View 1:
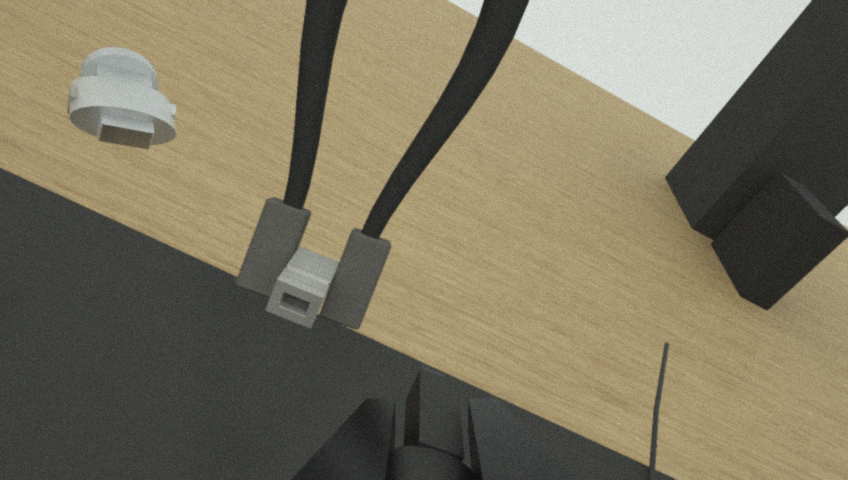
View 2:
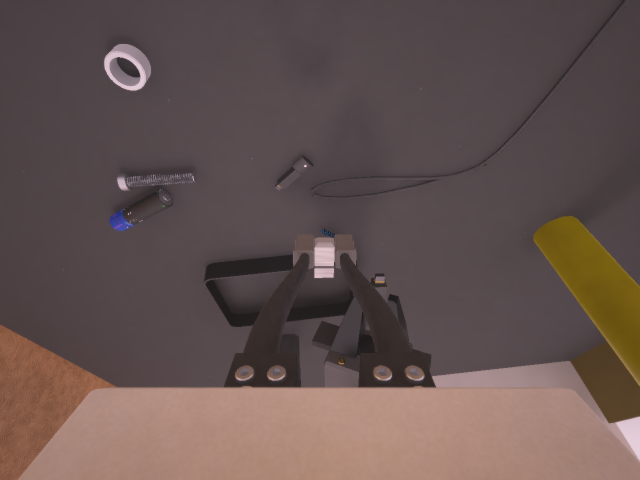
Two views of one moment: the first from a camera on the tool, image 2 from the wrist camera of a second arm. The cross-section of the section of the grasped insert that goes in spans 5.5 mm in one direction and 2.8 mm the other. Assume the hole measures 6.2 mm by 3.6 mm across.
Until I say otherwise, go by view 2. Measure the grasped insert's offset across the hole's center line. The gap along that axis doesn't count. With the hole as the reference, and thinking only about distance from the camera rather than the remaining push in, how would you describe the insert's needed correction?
Closer to the camera
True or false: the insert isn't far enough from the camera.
False
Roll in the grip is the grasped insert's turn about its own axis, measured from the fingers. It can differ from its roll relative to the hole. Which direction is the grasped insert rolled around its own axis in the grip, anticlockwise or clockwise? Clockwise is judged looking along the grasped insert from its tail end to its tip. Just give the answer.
clockwise
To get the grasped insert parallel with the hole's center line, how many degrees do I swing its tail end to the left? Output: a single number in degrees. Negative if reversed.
+1
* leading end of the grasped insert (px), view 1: (431, 375)
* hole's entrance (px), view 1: (294, 304)
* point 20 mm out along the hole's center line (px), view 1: (269, 348)
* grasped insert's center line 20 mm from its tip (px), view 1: (432, 431)
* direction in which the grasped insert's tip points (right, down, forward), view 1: [0.00, -0.31, 0.95]
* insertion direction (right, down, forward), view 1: [0.03, -0.31, 0.95]
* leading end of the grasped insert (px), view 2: (380, 275)
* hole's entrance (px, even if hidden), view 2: (323, 272)
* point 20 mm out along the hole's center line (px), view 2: (323, 296)
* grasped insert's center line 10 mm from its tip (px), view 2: (378, 287)
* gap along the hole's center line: 3.9 mm
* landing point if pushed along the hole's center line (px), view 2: (380, 270)
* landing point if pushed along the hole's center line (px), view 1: (431, 366)
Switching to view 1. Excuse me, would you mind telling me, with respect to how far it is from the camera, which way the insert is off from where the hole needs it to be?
Too far from the camera
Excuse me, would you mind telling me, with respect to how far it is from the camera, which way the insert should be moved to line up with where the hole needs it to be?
Nearer the camera
